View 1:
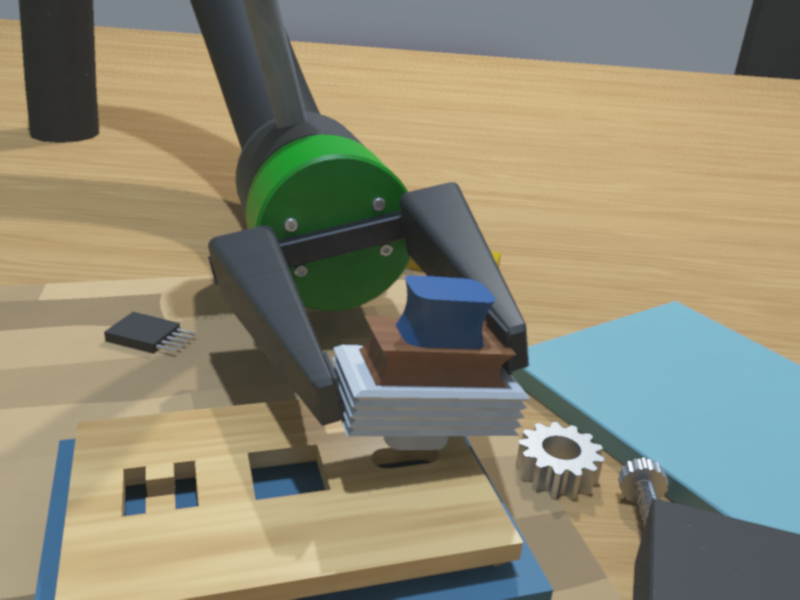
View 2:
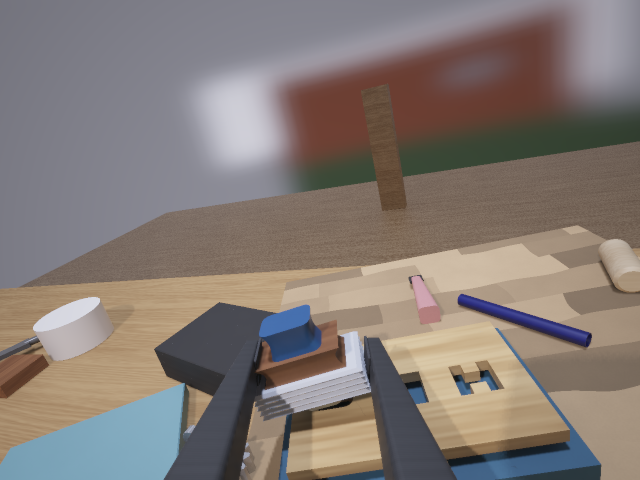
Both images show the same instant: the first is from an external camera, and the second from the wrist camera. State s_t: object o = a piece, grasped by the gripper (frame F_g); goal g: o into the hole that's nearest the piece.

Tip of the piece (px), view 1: (414, 441)
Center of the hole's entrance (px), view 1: (405, 455)
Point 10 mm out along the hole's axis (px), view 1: (407, 426)
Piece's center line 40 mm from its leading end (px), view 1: (444, 314)
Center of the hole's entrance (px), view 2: (332, 401)
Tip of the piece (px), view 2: (324, 400)
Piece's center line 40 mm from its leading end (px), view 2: (291, 334)
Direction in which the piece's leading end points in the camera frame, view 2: [0.35, 0.86, 0.36]
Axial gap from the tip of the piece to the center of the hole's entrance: 0.29 cm
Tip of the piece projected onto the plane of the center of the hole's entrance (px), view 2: (326, 405)
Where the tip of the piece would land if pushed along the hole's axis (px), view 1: (414, 449)
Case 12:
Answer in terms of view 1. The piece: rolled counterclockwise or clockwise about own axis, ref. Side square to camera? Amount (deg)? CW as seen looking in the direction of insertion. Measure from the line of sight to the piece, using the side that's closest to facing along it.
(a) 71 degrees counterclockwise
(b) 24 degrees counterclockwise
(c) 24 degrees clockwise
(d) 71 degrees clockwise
b
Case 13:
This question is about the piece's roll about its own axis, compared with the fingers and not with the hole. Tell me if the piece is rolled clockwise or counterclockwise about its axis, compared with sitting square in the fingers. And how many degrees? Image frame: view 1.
0 degrees
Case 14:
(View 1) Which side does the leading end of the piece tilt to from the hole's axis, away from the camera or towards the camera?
Towards
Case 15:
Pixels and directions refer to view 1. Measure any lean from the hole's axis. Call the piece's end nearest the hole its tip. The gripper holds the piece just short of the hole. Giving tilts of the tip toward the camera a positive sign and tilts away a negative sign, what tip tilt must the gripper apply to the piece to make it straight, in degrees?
-4°
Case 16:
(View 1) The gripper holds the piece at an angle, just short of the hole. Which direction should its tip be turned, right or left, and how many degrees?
Right, 6 degrees
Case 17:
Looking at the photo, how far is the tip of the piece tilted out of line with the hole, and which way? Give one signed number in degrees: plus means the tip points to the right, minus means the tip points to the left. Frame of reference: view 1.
-6°
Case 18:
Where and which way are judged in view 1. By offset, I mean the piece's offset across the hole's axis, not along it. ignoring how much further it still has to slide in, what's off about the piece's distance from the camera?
it's too far
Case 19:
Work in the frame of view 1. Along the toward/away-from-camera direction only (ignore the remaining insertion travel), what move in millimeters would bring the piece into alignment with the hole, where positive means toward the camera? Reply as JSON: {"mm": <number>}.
{"mm": 3.0}
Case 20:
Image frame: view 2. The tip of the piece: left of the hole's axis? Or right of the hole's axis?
Left
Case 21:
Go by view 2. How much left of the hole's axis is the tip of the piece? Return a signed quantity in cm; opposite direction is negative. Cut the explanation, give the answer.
0.36
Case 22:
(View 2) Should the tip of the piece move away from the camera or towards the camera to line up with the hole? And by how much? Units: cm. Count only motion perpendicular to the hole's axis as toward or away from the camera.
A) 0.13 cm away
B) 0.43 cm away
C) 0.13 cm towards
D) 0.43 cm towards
A
